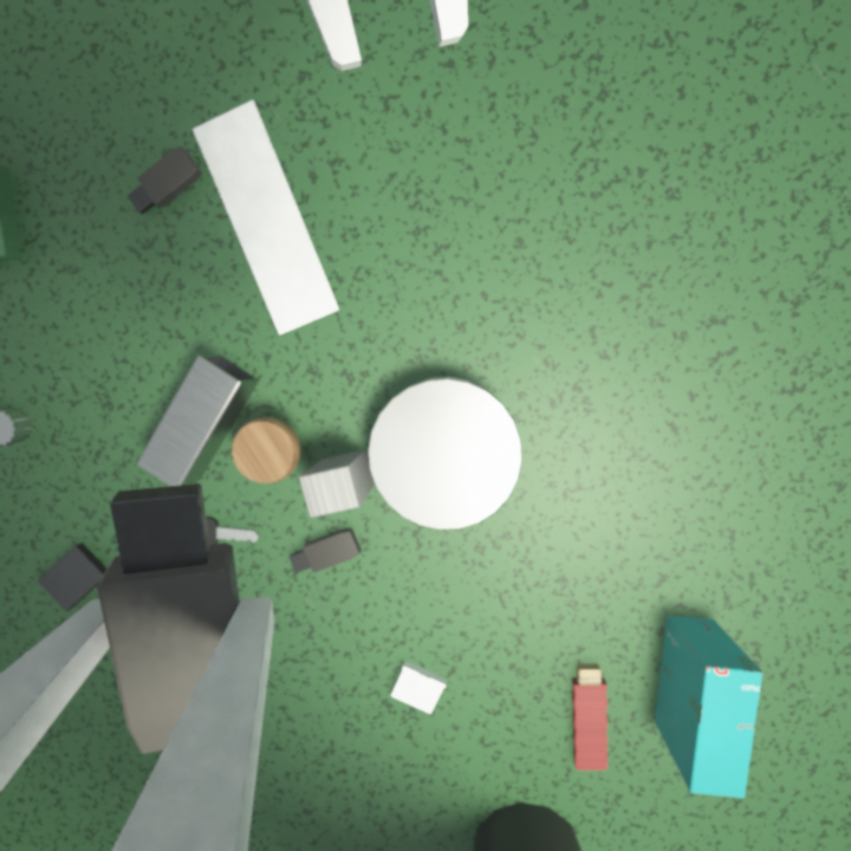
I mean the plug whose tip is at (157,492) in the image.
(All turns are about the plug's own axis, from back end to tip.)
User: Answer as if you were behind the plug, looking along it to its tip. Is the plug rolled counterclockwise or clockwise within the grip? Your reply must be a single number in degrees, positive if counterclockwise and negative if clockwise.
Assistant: -13

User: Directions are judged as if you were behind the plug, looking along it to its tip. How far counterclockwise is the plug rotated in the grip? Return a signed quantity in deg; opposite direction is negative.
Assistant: -13

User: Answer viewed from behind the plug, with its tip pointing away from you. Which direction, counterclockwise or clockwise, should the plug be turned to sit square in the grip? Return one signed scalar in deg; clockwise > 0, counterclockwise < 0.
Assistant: -13
